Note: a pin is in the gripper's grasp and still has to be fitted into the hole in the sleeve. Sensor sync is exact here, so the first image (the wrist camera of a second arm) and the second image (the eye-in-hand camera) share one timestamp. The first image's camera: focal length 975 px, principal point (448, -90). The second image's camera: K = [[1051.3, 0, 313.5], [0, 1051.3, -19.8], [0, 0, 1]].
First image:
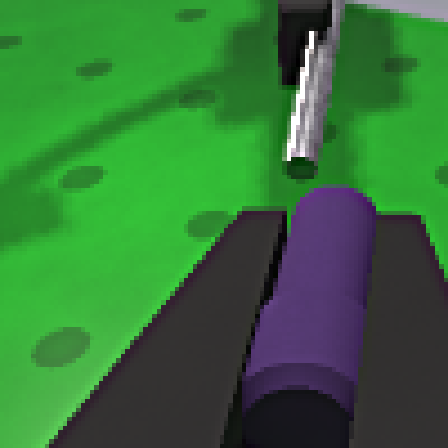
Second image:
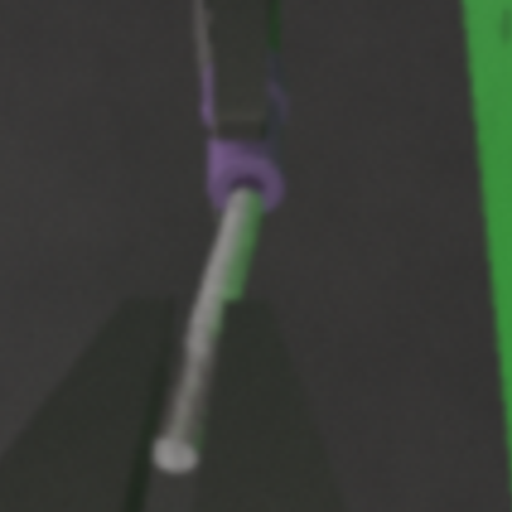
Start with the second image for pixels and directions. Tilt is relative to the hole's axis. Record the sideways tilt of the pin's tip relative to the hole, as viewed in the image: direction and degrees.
Right, 11°

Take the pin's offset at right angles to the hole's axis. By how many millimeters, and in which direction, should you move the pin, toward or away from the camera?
6.7 mm away from the camera

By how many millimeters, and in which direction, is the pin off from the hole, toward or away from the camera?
6.7 mm toward the camera
